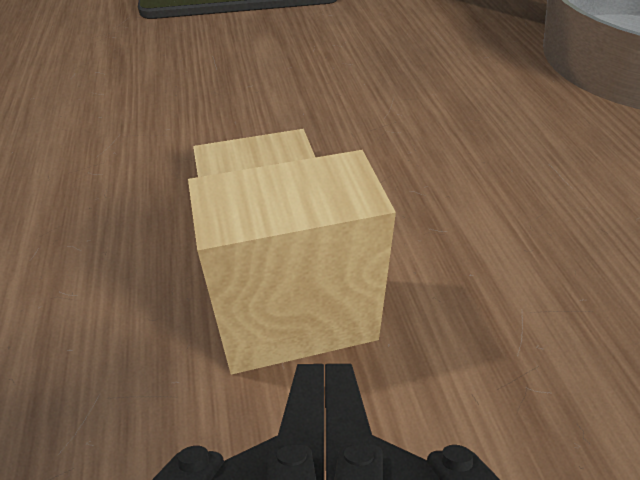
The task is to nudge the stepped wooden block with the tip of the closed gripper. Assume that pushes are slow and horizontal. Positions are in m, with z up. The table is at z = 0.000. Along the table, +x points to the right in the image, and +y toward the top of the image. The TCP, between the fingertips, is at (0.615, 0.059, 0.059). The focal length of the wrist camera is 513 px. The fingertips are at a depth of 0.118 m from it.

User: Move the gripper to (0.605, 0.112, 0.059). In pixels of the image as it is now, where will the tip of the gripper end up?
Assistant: (292, 226)

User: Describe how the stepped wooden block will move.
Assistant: It slides along with almost no turn.

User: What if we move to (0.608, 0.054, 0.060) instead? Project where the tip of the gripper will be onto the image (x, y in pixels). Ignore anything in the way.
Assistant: (295, 406)

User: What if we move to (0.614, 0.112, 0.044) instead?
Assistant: (323, 257)
